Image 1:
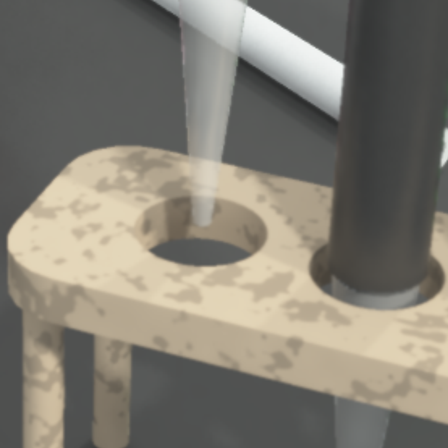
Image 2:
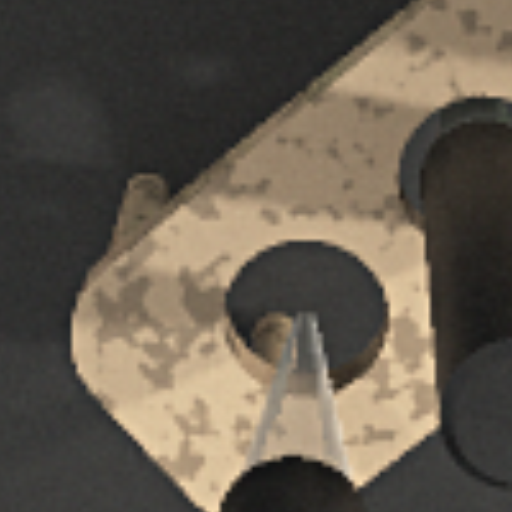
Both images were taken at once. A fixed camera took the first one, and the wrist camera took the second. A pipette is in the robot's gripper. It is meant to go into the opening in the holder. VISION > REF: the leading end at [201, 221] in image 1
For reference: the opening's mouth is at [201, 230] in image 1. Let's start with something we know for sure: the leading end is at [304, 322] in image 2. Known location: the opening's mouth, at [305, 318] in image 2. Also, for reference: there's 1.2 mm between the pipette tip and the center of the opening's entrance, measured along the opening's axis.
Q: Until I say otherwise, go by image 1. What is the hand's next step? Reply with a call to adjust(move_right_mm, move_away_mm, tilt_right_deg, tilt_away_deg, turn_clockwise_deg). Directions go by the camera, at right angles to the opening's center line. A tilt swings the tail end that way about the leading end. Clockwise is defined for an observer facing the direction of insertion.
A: adjust(-0.1, -0.1, 0, 0, 0)
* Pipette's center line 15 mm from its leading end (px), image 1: [207, 113]
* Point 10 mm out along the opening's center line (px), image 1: [204, 159]
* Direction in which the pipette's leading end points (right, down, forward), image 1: [-0.05, 0.86, 0.50]
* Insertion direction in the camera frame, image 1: [-0.05, 0.86, 0.50]
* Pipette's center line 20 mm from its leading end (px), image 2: [300, 401]
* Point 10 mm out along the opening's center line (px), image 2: [303, 356]
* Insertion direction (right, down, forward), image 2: [0.00, -0.29, 0.96]
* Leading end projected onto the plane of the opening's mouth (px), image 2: [304, 317]
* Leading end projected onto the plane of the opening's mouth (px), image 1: [201, 229]
